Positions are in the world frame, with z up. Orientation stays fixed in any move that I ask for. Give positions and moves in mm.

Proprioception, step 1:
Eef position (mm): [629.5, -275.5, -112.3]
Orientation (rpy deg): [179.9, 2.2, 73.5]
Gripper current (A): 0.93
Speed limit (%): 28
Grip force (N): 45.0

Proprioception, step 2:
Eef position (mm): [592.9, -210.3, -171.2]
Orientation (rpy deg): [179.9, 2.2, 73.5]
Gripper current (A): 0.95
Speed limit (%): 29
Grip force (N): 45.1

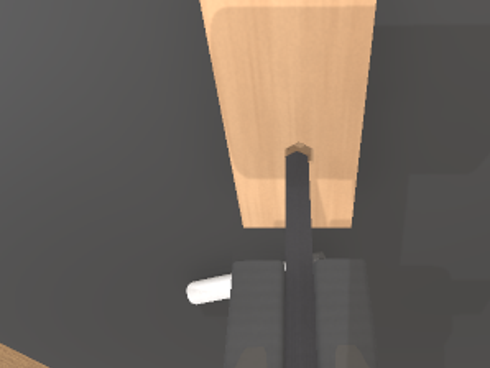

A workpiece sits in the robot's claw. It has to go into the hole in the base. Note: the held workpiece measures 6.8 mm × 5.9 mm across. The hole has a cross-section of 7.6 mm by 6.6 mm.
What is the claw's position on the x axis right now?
592.9
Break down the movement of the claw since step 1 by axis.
[-36.6, 65.2, -58.9]
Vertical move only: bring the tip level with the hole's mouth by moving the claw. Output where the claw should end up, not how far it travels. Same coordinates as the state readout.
[592.9, -210.3, -175.0]
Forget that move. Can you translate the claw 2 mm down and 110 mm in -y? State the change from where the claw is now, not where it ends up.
[0.0, -110.0, -2.0]
